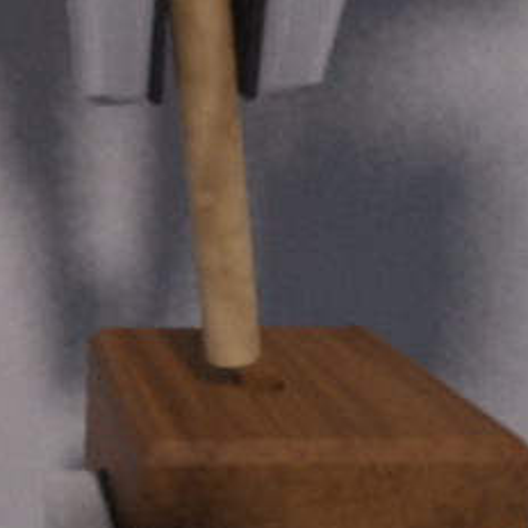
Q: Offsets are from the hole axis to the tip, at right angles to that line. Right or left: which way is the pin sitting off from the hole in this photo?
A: left
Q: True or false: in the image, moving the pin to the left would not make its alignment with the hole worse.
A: False
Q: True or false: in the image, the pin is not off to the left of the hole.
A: False
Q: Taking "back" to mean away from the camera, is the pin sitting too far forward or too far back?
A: too far forward
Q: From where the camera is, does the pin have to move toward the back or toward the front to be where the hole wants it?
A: back
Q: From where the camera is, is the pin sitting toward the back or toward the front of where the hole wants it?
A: front
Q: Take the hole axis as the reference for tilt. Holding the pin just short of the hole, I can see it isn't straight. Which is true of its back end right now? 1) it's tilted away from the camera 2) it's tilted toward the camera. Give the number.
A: 2
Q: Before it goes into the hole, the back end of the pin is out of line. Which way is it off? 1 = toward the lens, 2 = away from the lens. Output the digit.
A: 1
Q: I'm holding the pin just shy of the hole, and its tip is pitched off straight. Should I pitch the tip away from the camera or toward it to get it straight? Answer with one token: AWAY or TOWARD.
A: TOWARD
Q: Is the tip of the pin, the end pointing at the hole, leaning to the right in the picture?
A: Yes
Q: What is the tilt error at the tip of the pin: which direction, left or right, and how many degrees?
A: Right, 10°
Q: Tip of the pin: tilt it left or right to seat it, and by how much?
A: Left by 10°
